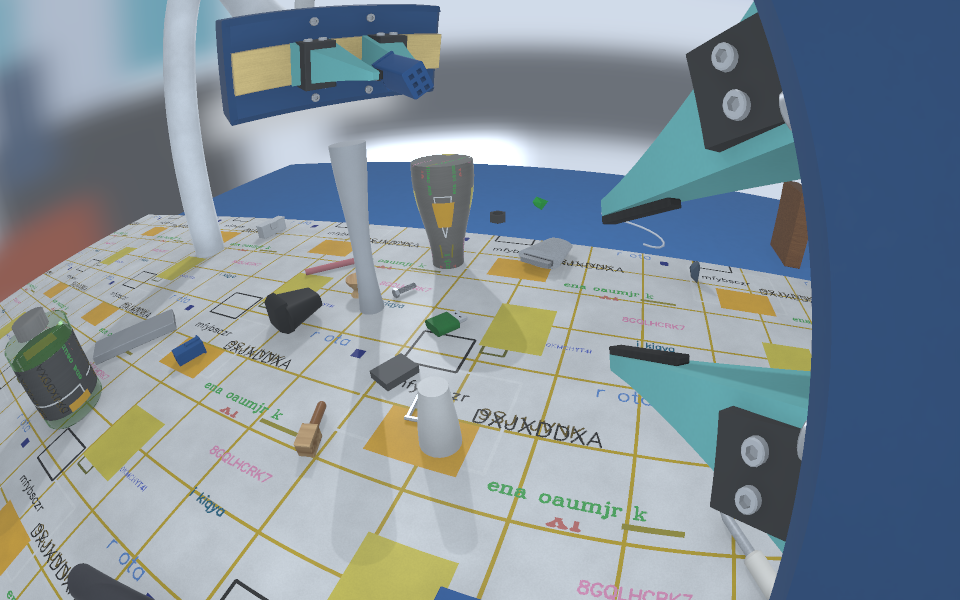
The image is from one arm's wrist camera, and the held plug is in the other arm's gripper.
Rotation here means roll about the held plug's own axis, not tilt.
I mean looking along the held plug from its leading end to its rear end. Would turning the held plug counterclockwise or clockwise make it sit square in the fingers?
Clockwise
